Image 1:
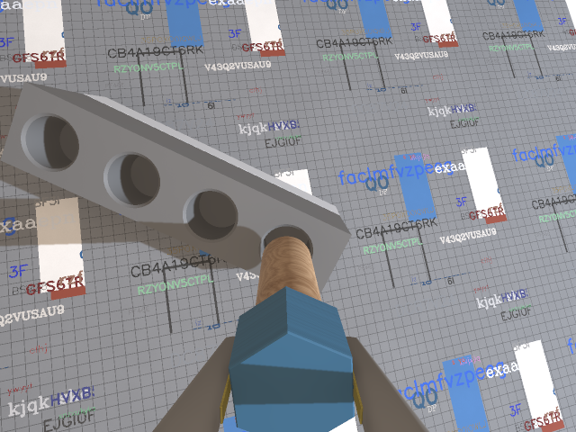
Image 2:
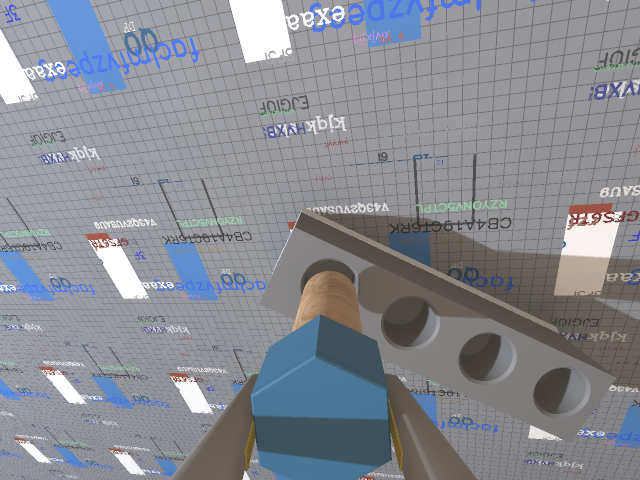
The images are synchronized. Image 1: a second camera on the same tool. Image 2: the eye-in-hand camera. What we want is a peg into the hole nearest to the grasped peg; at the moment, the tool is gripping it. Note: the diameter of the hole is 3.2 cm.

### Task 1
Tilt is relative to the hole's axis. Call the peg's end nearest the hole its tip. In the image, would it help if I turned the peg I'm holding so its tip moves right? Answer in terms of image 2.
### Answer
No
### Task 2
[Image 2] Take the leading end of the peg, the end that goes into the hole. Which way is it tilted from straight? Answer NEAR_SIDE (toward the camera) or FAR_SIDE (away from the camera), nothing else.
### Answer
FAR_SIDE
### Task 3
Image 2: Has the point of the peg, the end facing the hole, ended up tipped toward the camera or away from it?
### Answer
Away from it
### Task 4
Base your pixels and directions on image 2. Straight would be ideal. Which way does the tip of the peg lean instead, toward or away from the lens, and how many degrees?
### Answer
Away from the lens, 2°
